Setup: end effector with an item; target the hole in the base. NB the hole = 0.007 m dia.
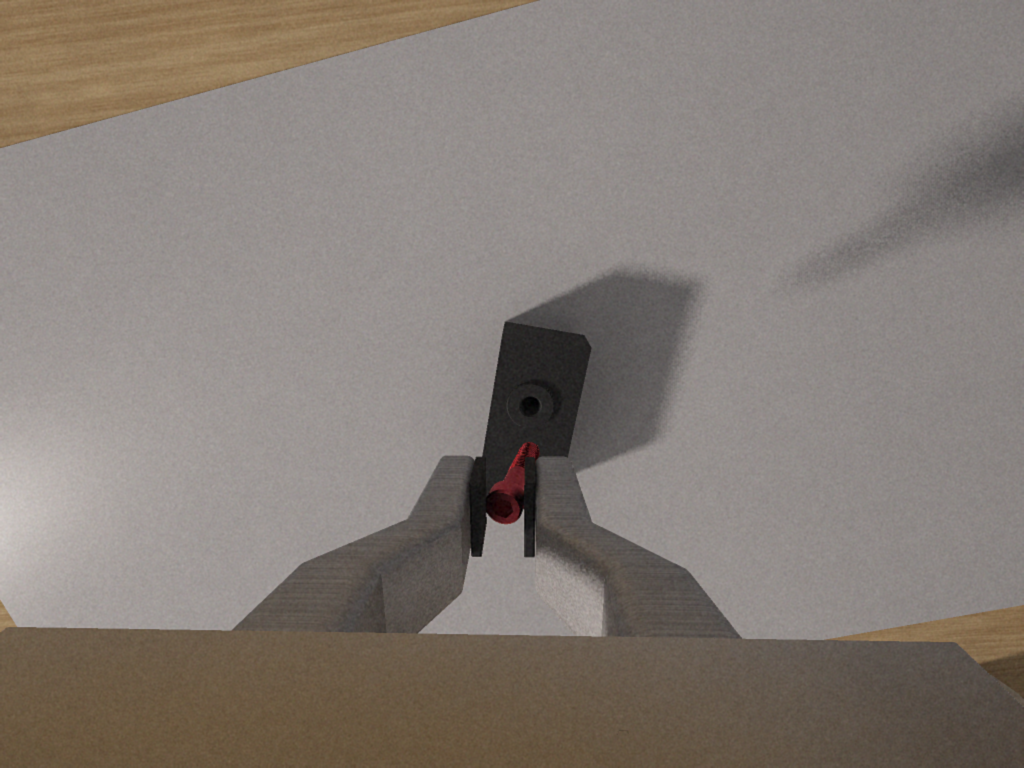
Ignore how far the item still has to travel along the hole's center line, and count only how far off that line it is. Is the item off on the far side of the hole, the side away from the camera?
Yes
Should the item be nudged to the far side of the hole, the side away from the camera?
No
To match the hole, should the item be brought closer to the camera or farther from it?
Closer
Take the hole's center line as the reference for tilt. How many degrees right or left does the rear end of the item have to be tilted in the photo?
12° right.
